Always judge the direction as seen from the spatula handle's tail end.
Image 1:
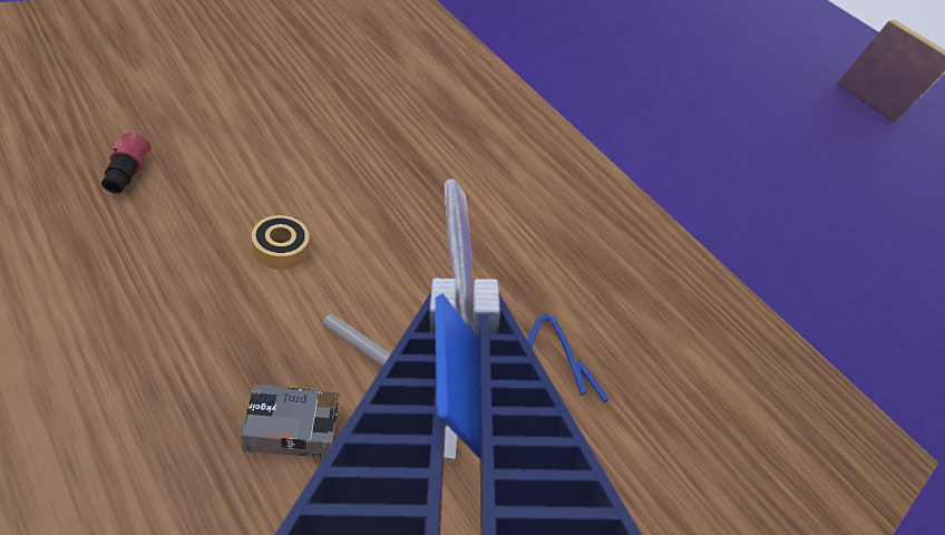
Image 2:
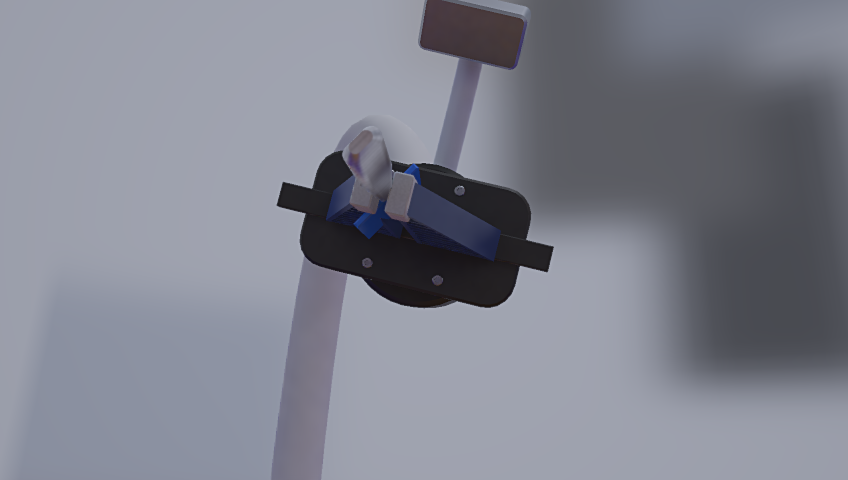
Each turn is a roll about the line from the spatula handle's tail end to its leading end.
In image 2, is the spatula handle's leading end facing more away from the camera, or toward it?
Toward
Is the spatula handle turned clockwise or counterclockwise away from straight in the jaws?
Counterclockwise
